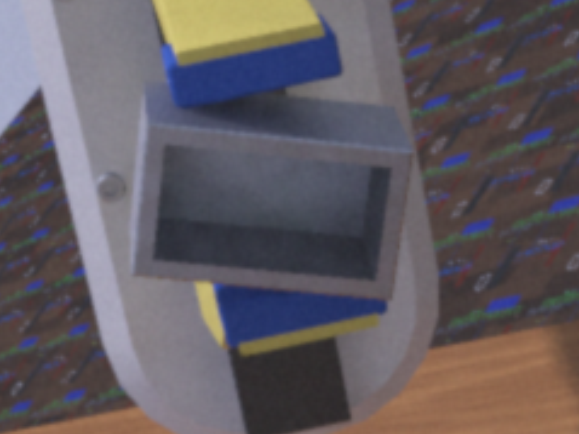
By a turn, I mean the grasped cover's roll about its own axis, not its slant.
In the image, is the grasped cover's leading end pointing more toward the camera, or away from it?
toward

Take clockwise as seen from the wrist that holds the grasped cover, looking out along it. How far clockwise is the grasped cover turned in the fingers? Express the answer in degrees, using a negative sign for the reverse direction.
-18
